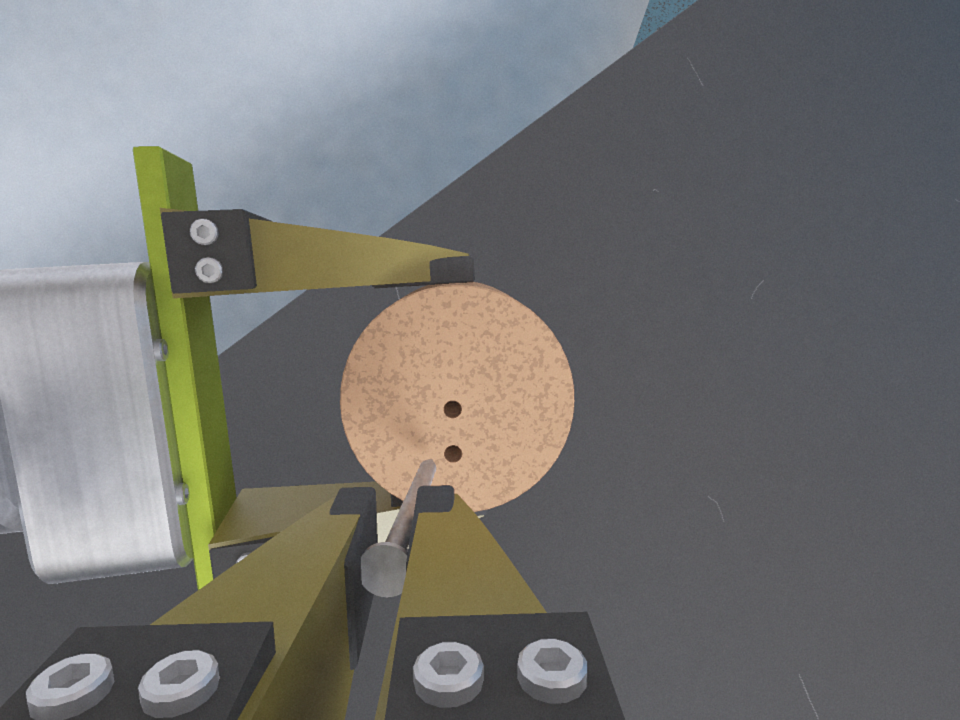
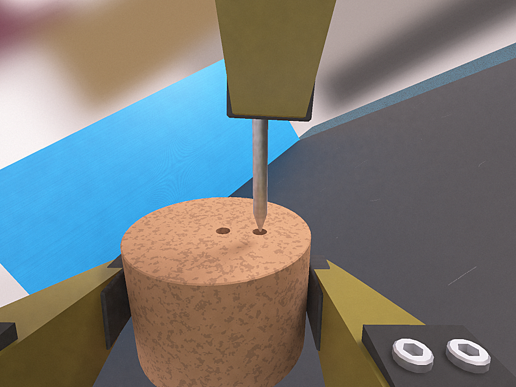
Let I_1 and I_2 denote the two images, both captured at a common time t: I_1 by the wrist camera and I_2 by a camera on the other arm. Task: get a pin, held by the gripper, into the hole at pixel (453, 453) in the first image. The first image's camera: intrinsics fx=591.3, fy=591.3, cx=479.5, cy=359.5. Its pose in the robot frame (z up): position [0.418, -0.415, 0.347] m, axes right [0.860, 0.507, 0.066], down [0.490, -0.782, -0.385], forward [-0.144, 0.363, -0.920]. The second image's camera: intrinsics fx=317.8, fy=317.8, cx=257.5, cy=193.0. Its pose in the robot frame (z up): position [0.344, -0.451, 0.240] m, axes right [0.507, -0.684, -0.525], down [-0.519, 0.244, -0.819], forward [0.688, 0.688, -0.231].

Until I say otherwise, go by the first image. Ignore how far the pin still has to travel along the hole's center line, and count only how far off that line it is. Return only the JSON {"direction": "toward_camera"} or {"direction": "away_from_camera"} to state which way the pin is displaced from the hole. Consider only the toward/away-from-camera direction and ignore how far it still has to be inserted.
{"direction": "away_from_camera"}

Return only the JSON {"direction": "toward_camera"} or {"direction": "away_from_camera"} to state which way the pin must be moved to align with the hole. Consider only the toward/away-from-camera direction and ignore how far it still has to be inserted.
{"direction": "toward_camera"}

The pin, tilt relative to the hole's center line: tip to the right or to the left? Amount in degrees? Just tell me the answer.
Right, 5°

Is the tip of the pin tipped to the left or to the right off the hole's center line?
Right

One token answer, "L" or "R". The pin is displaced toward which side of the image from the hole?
L

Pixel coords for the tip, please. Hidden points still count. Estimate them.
[431, 459]

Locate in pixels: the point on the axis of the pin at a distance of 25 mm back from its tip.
[413, 502]

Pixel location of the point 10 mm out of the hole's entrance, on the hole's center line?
[452, 468]

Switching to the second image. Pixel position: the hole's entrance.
[259, 231]

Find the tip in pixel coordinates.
[260, 231]

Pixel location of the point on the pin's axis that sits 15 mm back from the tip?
[260, 181]

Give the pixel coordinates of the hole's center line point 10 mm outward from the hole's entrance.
[259, 200]

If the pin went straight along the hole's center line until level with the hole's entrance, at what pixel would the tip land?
[260, 239]

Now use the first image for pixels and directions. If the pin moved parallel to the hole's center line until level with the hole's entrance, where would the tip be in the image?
[431, 455]
